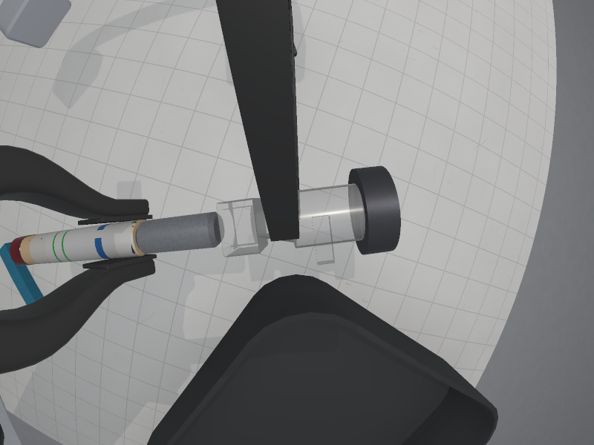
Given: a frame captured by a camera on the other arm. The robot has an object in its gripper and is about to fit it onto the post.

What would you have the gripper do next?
Twist the object 5° anticlockwise, as seen from its tail end. Then guide it straight on.

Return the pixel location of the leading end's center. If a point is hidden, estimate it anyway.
[228, 227]

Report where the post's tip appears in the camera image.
[219, 228]

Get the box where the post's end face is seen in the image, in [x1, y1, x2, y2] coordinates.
[213, 215, 224, 241]

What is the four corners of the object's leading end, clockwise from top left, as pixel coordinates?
[215, 202], [232, 202], [238, 247], [223, 258]

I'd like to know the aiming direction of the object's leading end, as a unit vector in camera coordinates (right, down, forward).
[-0.99, 0.12, 0.06]

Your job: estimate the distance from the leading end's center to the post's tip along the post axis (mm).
3.0

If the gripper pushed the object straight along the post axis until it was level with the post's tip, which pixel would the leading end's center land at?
[219, 228]

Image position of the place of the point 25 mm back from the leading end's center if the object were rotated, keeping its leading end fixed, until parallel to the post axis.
[300, 219]
